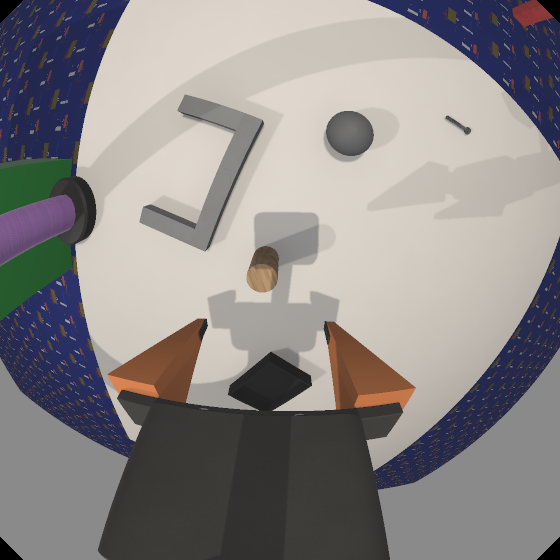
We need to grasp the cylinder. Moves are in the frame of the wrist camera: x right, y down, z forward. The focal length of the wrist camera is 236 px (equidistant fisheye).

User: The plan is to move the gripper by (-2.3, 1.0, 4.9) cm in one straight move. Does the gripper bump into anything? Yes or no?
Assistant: No

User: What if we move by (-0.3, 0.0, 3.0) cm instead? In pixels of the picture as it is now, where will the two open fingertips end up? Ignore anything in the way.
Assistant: (214, 315) and (312, 317)

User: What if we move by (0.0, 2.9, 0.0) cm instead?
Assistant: (209, 363) and (322, 366)
